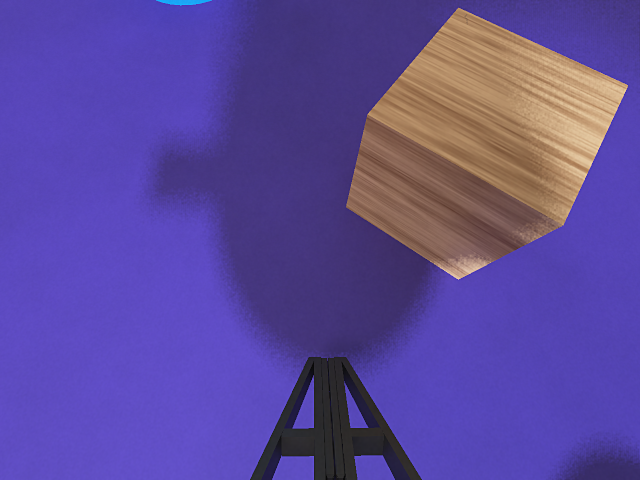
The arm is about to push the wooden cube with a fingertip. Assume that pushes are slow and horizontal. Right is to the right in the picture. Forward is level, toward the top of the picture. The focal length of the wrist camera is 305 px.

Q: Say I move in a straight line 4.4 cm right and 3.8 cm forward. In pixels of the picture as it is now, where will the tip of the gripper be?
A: [456, 242]

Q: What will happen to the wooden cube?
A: It slides, and turns counterclockwise by about 15° (seen from above).
